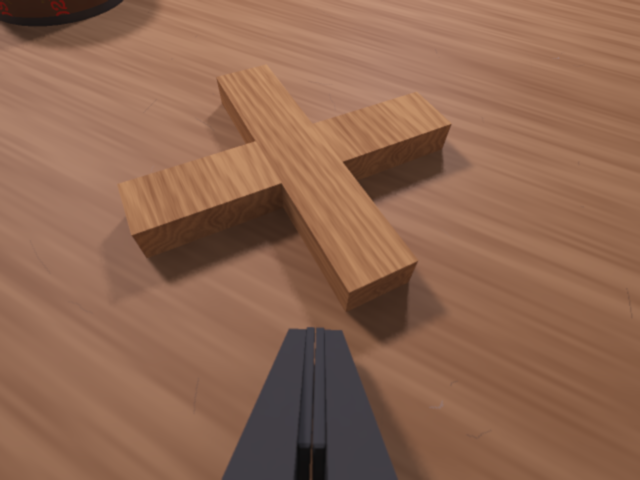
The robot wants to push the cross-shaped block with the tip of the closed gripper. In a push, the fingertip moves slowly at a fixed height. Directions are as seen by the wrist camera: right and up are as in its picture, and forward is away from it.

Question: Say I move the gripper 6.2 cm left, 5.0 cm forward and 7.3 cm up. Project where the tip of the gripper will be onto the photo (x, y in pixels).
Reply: (169, 139)

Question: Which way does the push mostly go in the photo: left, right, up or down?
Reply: up

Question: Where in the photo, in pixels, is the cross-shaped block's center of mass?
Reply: (298, 164)

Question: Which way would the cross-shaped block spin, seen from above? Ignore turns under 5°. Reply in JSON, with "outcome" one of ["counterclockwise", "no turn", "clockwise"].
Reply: {"outcome": "clockwise"}

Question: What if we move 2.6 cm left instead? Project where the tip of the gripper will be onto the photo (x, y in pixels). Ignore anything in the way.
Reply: (227, 343)
